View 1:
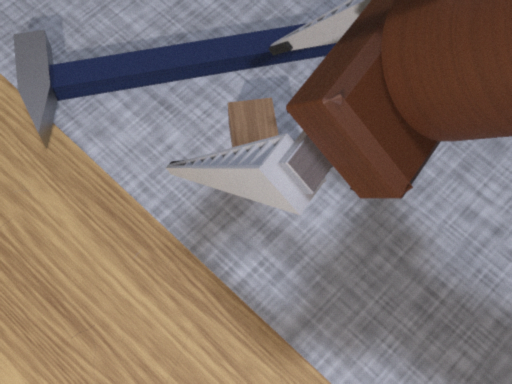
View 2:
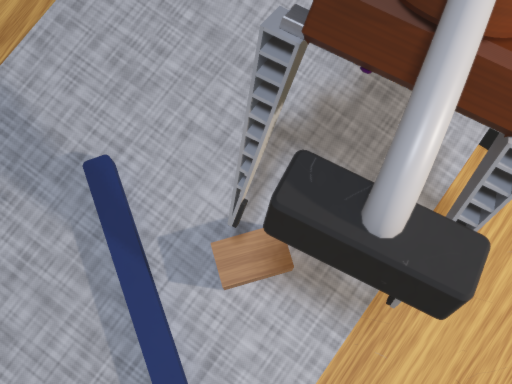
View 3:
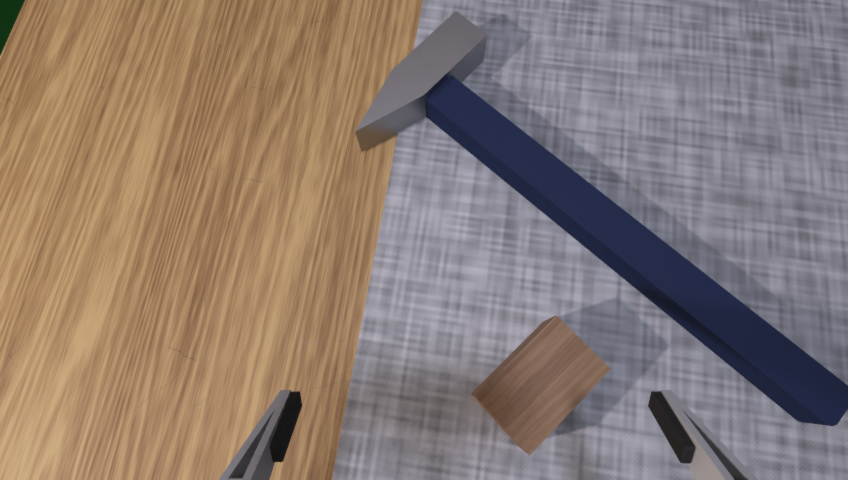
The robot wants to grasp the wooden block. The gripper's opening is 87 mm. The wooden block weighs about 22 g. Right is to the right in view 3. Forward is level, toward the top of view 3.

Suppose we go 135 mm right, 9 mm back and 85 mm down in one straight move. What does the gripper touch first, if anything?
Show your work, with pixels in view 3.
Path of the gripper's tip: [473, 397] to [786, 413]
Height above the table: 99 mm to 14 mm
Nothing is in the way.
Answer: Nothing
